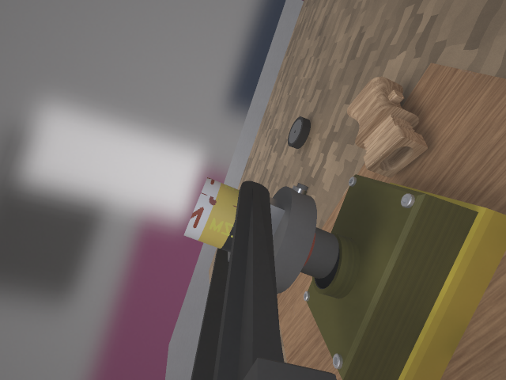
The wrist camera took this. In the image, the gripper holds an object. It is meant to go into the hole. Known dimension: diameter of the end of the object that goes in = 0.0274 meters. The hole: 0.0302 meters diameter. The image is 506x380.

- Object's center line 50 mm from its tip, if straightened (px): [245, 231]

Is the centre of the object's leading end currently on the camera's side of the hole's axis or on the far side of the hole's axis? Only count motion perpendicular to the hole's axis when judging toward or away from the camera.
Camera's side

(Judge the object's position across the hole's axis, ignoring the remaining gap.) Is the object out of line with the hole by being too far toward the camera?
Yes
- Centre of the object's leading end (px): [325, 256]
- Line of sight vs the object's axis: 62°
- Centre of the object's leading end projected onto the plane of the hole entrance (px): [329, 257]
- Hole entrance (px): [325, 262]
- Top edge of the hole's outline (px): [331, 237]
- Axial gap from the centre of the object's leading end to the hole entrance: 2.4 mm

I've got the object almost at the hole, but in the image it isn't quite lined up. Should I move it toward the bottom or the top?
bottom

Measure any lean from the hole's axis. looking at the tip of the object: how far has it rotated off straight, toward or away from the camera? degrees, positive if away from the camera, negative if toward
+3°
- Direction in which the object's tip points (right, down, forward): [0.91, 0.37, 0.16]
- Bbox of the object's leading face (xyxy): [314, 235, 338, 278]
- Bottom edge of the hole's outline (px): [319, 287]

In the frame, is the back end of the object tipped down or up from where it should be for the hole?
up
